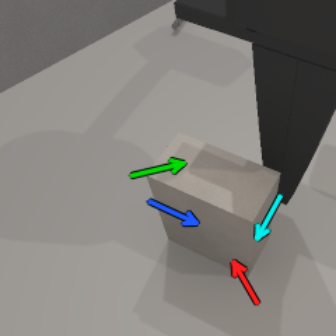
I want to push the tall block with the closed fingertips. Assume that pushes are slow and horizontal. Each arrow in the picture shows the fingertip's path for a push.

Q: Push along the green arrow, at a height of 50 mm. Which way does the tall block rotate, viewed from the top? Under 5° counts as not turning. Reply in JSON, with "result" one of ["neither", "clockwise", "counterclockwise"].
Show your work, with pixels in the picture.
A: The push goes from (131, 175) to (183, 163).
In the picture, it goes mostly right.
The center of mass is at (216, 211). Projected to the push's height, it's at (214, 189).
The push's line passes above the center of mass.
Pushing right, above the center of mass, turns it clockwise.
Answer: {"result": "clockwise"}
